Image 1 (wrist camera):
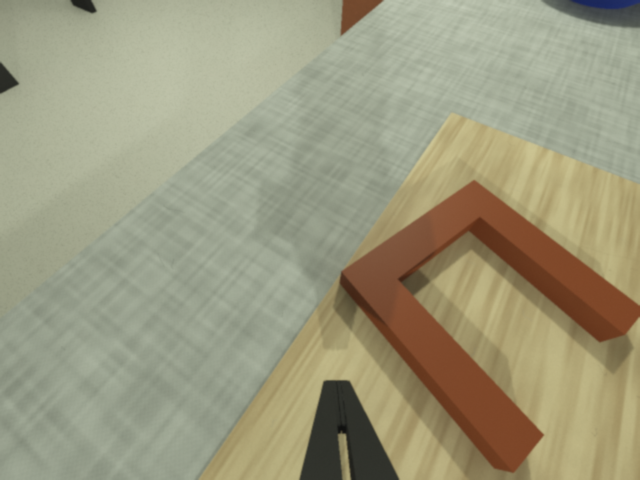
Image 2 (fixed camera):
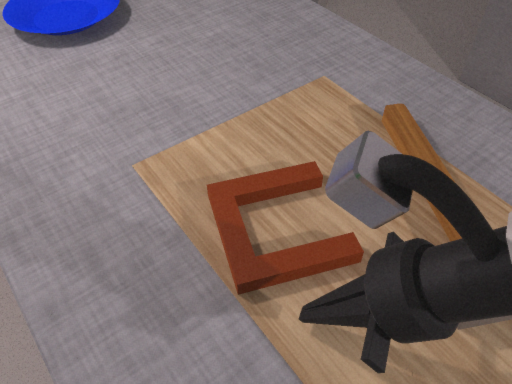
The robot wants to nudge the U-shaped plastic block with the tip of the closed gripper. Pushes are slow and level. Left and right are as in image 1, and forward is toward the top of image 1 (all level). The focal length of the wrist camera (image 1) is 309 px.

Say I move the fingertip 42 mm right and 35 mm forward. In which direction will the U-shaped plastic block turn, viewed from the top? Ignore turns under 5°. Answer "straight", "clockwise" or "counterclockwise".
straight

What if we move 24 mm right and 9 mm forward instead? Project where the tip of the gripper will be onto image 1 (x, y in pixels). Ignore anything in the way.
(386, 363)

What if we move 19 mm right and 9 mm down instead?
(373, 385)

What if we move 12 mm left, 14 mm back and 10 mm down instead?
(309, 418)
